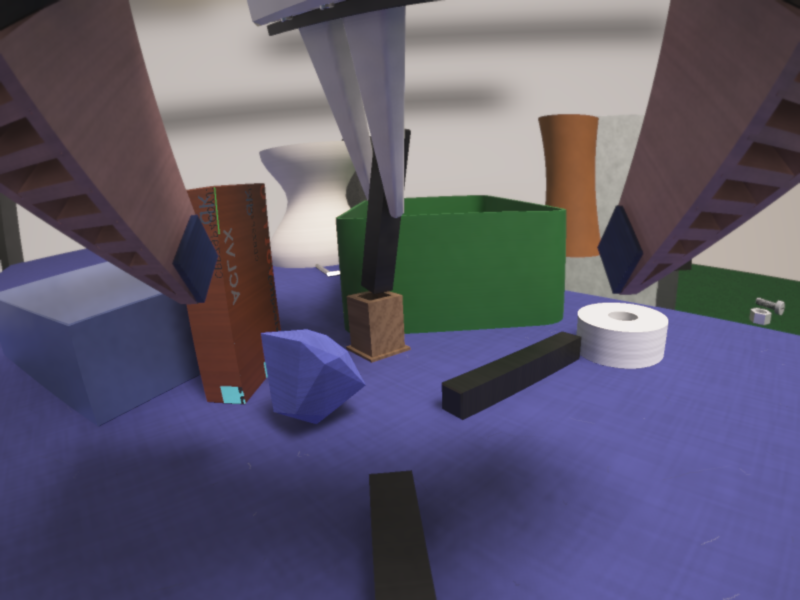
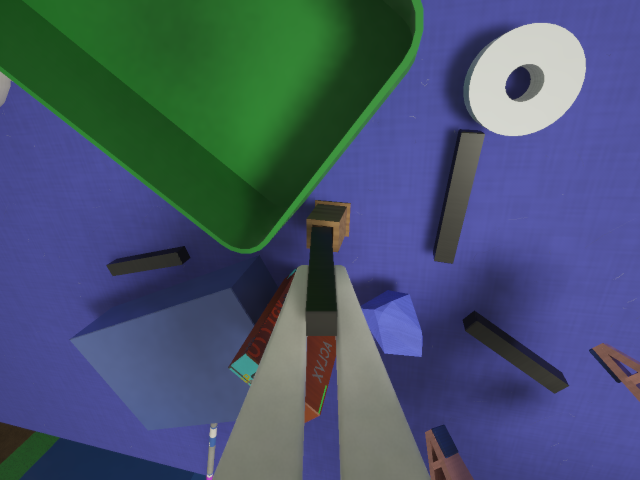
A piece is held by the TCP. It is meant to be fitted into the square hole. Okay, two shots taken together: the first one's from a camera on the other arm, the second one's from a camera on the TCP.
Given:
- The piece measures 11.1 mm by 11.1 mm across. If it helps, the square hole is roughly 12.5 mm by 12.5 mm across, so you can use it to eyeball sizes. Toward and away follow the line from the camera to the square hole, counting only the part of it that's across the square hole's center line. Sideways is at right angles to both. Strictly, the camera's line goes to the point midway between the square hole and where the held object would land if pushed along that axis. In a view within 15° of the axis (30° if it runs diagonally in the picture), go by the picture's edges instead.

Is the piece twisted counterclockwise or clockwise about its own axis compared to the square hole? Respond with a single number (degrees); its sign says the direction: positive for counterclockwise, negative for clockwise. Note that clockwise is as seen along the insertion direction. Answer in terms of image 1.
1

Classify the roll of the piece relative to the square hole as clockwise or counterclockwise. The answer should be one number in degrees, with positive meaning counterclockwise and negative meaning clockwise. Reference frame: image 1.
1

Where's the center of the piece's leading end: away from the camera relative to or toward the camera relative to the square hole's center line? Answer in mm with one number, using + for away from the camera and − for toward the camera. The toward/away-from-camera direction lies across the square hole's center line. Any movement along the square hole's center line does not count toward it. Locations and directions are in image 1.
0.8

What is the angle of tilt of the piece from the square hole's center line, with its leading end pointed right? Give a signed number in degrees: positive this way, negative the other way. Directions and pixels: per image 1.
-9

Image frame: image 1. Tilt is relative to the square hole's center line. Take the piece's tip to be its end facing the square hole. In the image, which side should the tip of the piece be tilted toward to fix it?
Right

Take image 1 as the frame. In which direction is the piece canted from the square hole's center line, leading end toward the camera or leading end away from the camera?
away

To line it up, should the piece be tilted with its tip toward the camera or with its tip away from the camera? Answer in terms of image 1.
Tilt it 11° with its tip toward the camera.

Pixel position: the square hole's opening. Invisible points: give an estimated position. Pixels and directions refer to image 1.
(374, 295)

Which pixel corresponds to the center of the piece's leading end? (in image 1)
(376, 288)

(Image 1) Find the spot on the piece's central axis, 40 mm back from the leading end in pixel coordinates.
(384, 208)

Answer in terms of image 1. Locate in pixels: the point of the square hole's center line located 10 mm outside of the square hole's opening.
(372, 275)

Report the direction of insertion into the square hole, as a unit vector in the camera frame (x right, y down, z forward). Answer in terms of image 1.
[0.05, 0.96, 0.26]

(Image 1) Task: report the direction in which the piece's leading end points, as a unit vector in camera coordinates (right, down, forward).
[-0.11, 0.90, 0.43]

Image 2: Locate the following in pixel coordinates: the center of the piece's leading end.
(321, 235)

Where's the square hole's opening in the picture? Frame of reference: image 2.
(322, 235)

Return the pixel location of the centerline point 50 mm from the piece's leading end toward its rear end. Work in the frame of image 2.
(321, 283)

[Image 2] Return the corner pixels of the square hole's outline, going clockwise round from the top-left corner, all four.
(312, 224), (333, 227), (332, 246), (312, 243)

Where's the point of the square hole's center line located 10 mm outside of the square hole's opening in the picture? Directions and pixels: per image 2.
(318, 243)

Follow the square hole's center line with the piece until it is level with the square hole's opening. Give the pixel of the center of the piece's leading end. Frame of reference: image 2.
(322, 233)

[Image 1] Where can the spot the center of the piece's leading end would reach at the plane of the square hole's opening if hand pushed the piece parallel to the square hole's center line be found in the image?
(377, 294)
